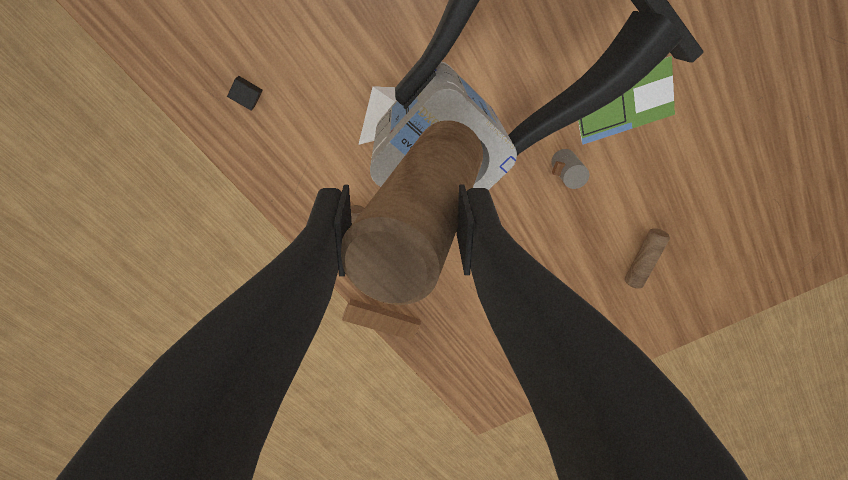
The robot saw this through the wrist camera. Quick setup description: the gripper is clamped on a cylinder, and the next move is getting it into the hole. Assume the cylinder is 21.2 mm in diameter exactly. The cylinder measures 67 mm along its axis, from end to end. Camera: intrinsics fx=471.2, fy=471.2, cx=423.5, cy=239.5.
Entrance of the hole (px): (460, 161)
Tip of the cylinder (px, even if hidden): (450, 151)
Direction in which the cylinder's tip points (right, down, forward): [0.24, -0.50, 0.83]
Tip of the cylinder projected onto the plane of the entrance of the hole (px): (444, 125)
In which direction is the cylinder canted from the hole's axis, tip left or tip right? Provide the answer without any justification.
Right
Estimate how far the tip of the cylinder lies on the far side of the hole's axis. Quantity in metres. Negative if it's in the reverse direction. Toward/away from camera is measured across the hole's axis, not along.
-0.0153
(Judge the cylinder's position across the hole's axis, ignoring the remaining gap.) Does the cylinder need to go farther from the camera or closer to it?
Farther from the camera, by 15.3 mm.
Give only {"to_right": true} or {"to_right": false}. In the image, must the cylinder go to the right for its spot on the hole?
{"to_right": true}
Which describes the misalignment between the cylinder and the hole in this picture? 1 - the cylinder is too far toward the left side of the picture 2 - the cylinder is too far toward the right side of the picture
1
